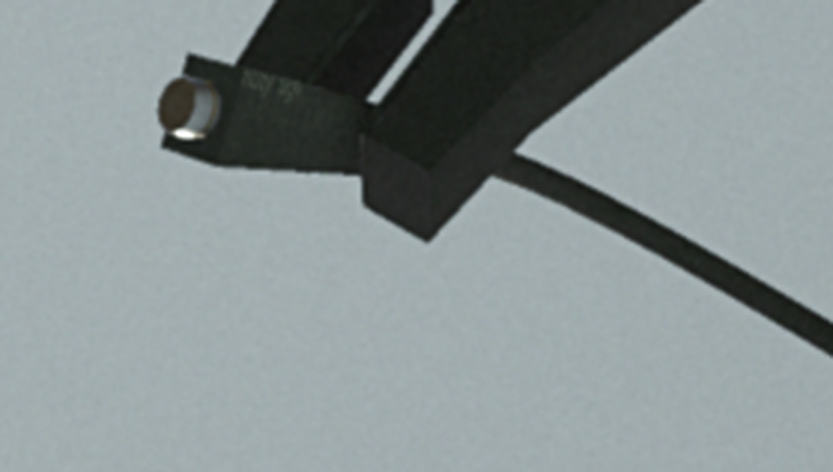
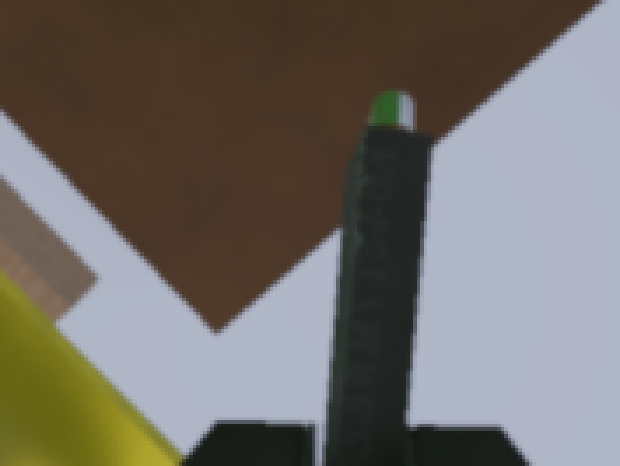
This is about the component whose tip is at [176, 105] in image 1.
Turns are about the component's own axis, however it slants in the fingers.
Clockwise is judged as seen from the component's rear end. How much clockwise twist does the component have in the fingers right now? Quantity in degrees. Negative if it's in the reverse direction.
11.3
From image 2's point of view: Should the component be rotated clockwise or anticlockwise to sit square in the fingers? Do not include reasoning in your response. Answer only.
Anticlockwise
